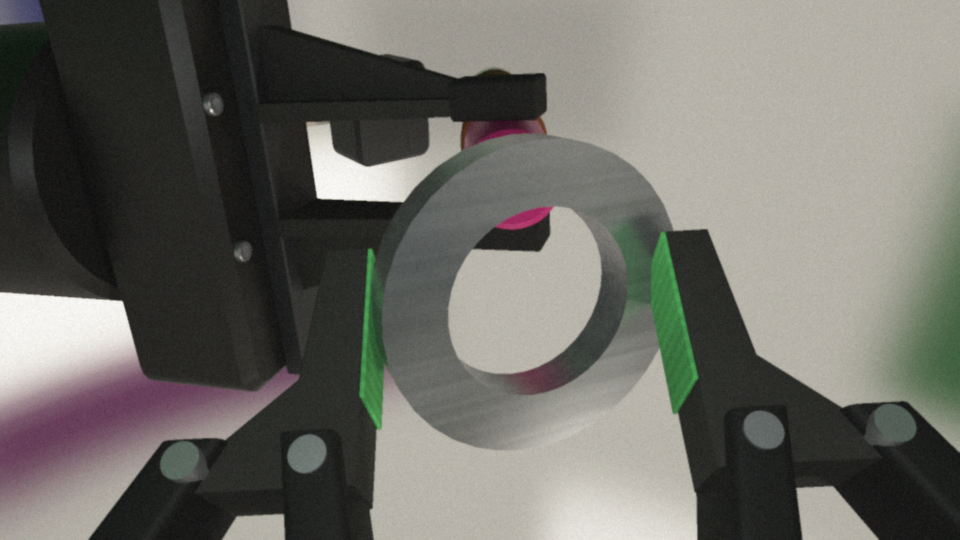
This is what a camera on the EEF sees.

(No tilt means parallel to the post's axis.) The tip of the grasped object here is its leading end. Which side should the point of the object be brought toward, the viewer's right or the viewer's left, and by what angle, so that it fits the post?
The viewer's right, 21°
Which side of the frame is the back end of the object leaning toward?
Right
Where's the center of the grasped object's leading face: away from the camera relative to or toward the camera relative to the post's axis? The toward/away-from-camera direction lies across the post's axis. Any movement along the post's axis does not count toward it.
Away
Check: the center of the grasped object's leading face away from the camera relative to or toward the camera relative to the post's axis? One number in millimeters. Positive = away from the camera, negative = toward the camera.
8.7
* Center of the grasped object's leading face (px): [520, 288]
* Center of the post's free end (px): [512, 182]
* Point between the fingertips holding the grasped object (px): [516, 264]
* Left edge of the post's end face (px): [470, 190]
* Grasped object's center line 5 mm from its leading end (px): [534, 298]
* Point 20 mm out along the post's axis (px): [518, 209]
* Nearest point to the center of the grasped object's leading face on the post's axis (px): [523, 234]
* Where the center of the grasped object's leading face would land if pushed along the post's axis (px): [510, 225]
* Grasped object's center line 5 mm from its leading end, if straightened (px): [522, 301]
